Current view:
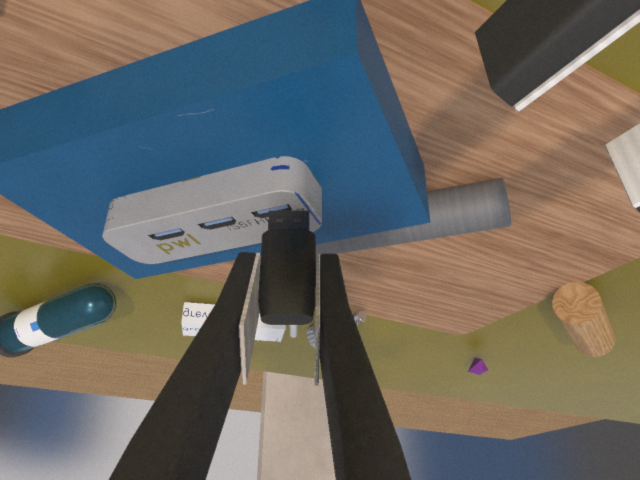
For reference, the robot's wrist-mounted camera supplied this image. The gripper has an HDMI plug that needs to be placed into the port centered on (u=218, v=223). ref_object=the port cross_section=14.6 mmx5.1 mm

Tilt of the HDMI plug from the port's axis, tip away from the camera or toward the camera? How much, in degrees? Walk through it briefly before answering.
If it were straight, the HDMI plug would be seen about 58° from end-on
It's seen about 56° from end-on
Its tail end leans 58 - 56 = 2° toward the camera, so its tip points away from the camera
=> away, 2 deg

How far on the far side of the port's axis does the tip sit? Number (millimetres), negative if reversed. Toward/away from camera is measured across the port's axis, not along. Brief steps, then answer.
Tip at (289, 213), port at (218, 223)
Gap along the axis ≈ 1.2 mm
Pushed straight in, it lands at (289, 211)
Its miss has a component of 18.7 px toward the camera
Scale that way ≈ 1.48 px/mm
Offset = 18.7 / 1.48 = 12.6 mm
=> -12.6

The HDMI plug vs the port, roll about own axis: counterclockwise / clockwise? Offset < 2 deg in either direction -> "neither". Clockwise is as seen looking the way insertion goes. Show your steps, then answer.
Across its tip, its midline runs from (269, 213) to (309, 213)
Matched to the port, that would run from (271, 218) to (307, 209)
So it's rolled about 23° clockwise
=> clockwise

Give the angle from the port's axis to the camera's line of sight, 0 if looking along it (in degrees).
59 deg

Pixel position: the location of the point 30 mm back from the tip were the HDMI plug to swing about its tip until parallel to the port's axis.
(286, 293)

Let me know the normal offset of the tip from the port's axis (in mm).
27.7 mm
